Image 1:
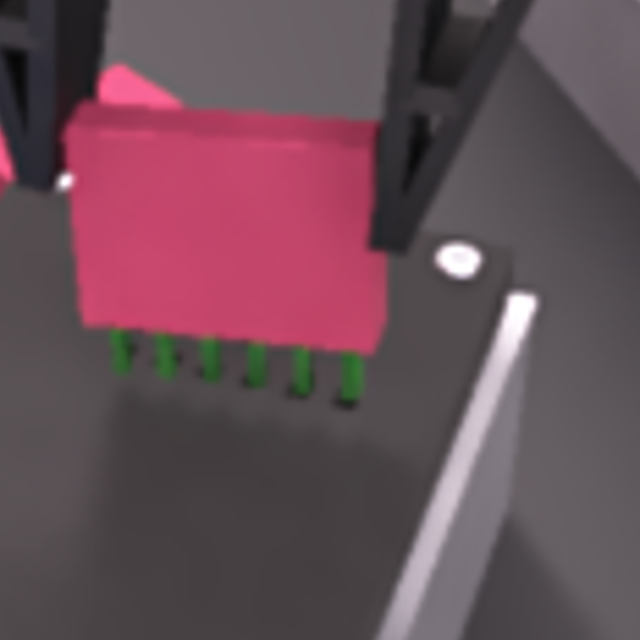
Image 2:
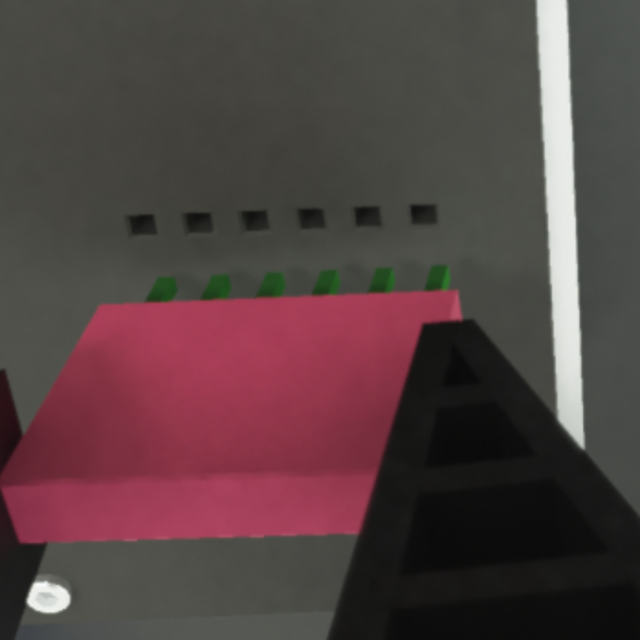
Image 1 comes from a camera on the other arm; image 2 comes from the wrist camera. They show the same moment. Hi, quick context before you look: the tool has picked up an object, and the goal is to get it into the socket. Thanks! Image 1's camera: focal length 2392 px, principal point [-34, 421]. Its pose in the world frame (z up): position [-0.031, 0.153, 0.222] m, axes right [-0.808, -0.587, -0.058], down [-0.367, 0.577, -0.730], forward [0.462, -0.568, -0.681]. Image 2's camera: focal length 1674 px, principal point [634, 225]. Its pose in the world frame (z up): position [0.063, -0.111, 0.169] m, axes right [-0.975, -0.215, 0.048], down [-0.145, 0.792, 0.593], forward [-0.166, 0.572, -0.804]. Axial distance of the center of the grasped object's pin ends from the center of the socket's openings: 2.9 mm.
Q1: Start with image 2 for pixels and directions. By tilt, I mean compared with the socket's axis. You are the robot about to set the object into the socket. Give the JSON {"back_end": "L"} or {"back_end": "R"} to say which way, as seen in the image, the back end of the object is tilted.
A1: {"back_end": "L"}
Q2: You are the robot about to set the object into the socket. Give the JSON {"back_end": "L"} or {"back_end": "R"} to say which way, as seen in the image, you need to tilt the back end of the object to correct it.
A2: {"back_end": "R"}
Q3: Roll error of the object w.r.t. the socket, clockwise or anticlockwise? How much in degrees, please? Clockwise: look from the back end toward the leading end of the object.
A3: Anticlockwise, 4°
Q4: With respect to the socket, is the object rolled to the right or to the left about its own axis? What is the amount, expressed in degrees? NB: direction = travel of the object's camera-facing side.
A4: Left, 4°
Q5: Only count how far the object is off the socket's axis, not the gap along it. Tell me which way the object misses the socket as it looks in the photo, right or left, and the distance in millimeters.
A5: Right, 2.7 millimeters
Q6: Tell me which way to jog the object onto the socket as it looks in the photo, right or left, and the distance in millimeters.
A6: Left, 2.7 millimeters
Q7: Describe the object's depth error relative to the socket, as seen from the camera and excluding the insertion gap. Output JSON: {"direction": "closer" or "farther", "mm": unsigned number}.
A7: {"direction": "farther", "mm": 3.7}
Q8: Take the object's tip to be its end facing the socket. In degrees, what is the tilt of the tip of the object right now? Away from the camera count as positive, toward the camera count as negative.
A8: +4°
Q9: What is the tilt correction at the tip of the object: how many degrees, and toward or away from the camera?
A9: 4° toward the camera
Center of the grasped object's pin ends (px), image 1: [235, 382]
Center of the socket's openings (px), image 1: [233, 374]
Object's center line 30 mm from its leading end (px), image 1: [222, 140]
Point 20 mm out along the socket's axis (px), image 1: [236, 233]
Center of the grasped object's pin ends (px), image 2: [303, 278]
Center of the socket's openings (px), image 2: [283, 221]
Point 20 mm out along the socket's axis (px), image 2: [253, 367]
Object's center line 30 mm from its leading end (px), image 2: [216, 491]
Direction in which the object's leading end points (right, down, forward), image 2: [0.05, -0.51, 0.86]
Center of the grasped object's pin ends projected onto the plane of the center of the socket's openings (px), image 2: [306, 258]
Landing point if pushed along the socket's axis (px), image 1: [235, 402]
